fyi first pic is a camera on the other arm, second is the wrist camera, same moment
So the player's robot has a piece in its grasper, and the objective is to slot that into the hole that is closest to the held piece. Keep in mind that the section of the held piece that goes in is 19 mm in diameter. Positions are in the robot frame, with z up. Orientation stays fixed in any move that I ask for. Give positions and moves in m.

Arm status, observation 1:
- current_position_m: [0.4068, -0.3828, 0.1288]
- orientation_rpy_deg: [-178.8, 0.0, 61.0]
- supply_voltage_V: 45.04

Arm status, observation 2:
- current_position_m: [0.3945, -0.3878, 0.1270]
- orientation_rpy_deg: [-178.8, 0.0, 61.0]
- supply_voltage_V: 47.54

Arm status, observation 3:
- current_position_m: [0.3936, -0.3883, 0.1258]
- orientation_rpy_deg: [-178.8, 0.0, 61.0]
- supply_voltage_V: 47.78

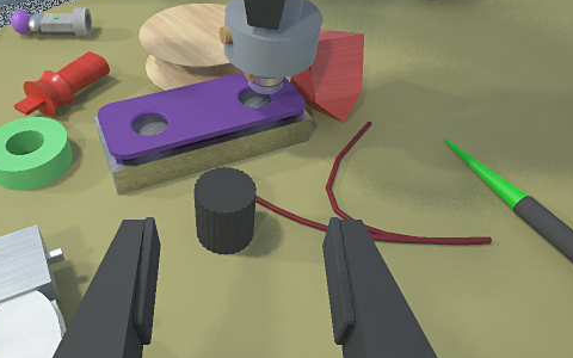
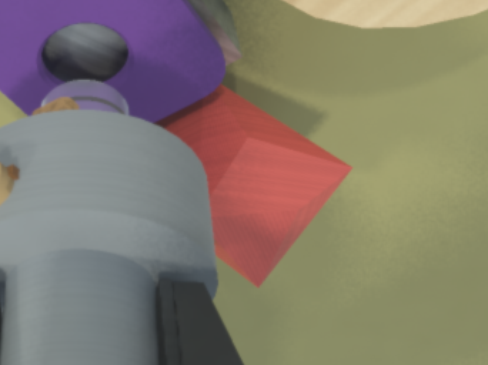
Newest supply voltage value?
47.78 V
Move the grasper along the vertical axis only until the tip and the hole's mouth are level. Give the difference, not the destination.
[0.0000, 0.0000, -0.0095]
